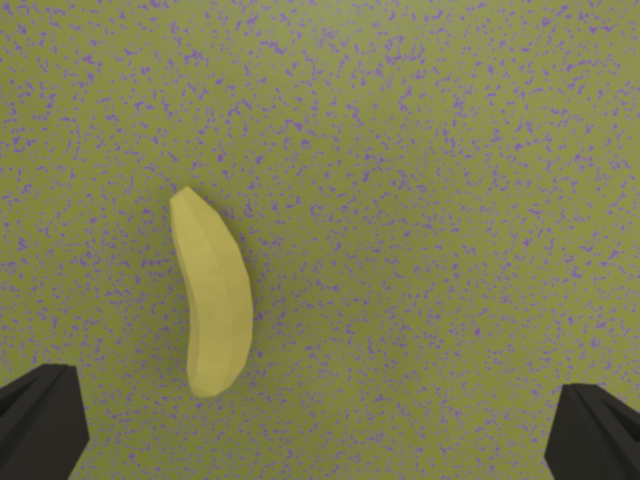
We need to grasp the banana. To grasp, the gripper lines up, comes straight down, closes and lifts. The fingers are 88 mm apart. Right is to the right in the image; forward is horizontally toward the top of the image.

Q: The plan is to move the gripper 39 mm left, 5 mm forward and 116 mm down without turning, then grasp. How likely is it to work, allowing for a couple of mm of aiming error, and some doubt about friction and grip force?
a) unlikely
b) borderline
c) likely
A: a

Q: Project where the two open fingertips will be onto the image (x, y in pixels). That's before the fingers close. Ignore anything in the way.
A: [107, 184] and [336, 192]

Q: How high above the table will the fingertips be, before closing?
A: 11 mm
